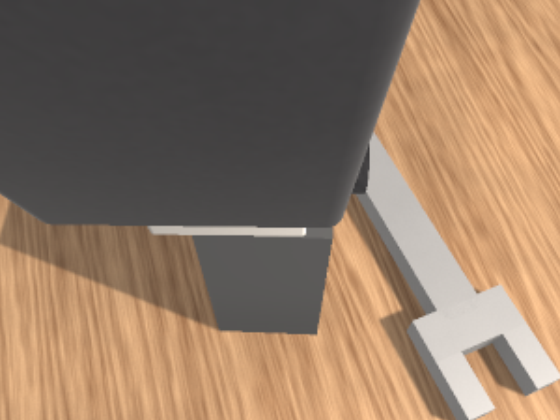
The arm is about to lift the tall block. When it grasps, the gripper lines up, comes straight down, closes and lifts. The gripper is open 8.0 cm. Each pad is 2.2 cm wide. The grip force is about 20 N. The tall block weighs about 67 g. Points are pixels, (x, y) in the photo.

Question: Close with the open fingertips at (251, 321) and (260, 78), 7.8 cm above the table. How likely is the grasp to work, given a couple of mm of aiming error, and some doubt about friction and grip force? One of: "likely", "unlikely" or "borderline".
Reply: unlikely
